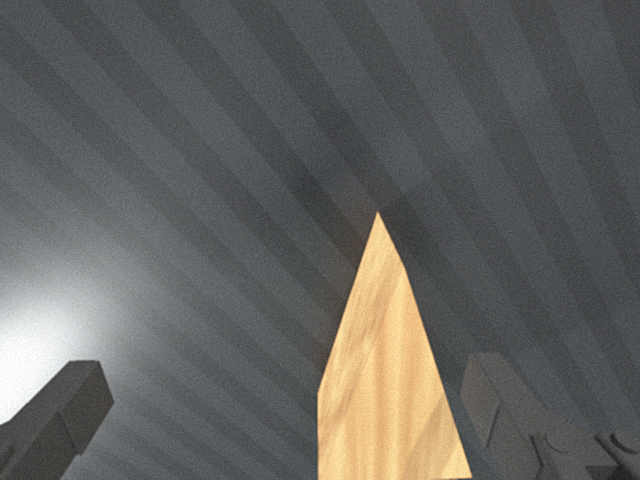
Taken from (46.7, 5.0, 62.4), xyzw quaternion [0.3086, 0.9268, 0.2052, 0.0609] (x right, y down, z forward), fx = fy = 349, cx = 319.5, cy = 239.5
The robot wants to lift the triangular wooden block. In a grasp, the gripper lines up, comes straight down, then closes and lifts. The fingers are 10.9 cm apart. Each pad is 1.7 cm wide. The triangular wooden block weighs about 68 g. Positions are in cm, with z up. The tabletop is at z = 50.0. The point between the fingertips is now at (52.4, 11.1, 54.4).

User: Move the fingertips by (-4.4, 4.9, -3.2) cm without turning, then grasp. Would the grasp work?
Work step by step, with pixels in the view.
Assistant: Open fingertips: (317, 340) and (584, 336)
Their height above the table: 1.2 cm
Way in: clear.
The fingers overlap it by 3.1 cm from their tips.
Width at the pads: 3.5 cm
Once gripped, the pads press on it about 15° from head-on.
Weight: about 68 g
Center of mass: (385, 377), 1.0 cm horizontally from the middle of where it's gripped
The pads can hold that.
Answer: Yes
